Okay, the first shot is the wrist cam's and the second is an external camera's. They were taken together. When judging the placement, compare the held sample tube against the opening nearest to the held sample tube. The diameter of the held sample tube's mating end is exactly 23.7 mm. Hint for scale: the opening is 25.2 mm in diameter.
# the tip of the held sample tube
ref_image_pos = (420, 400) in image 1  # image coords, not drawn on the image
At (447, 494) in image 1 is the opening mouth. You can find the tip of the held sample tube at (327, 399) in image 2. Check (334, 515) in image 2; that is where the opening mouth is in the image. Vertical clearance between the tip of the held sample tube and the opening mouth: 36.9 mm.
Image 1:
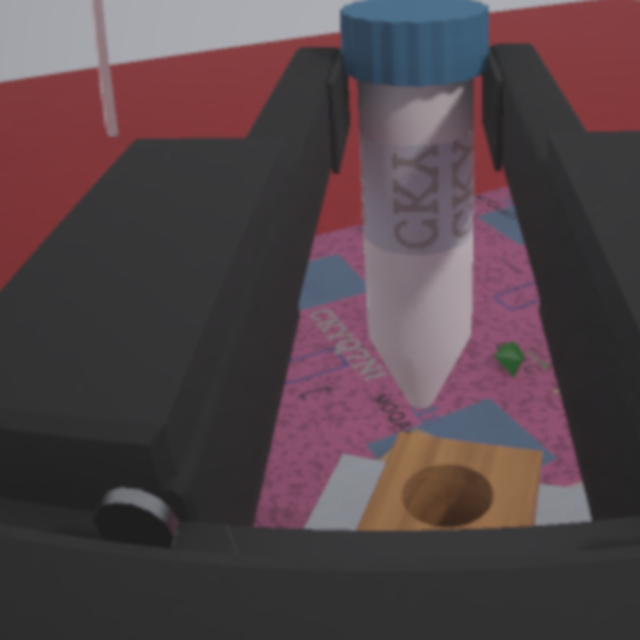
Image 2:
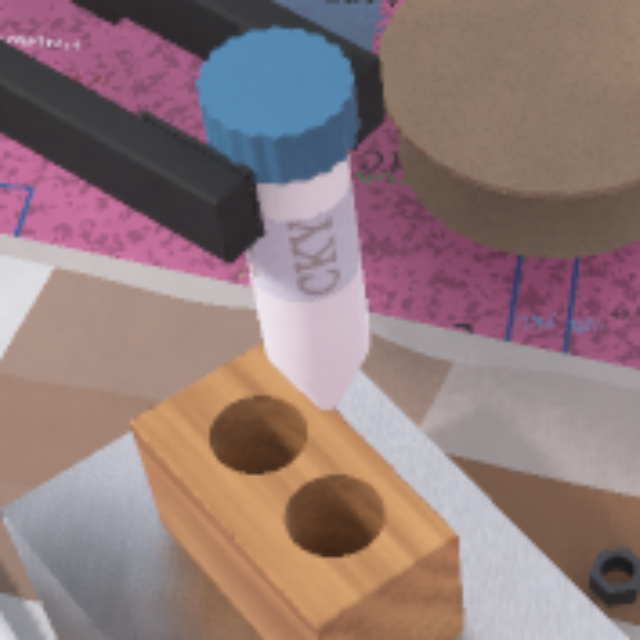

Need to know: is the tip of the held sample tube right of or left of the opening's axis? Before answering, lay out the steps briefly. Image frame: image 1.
Tip at (420, 400), opening at (447, 494)
Gap along the axis ≈ 36.9 mm
Pushed straight in, it lands at (422, 502)
Its miss has a component of 25.1 px left
Scale that way ≈ 3.7 px/mm
Offset = 25.1 / 3.7 = 6.8 mm
=> left
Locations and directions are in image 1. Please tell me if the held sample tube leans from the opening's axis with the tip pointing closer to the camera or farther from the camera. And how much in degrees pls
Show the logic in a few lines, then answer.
If it were straight, the held sample tube would be seen about 51° from end-on
It's seen about 51° from end-on
Its top leans 51 - 51 = 0°
=> 0 degrees
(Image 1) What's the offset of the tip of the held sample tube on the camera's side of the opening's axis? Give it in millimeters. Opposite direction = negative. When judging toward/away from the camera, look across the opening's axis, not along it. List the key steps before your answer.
Image 1: tip at (420, 400), opening at (447, 494)
Image 2: tip at (327, 399), opening at (334, 515)
Let g be the gap along the axis, d the offset away from image 1's camera, and s the offset to the right in image 1
s ≈ -6.8 mm
In image 1 it looks 23.4 mm out along the axis: 0.7 g + 0.72 d + 0.02 s = 23.4
In image 2 it looks 26.9 mm out along the axis: 0.58 g - 0.61 d - 0.55 s = 26.9
Solving: g = 36.7 mm, d = -3.0 mm
=> 3.0
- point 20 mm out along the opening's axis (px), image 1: (448, 442)
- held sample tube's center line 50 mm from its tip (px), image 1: (417, 219)
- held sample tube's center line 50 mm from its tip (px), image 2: (303, 251)
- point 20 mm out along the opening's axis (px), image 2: (326, 467)
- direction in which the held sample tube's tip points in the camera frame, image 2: [-0.03, 0.49, 0.87]
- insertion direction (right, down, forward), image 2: [-0.03, 0.49, 0.87]
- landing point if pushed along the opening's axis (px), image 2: (342, 491)
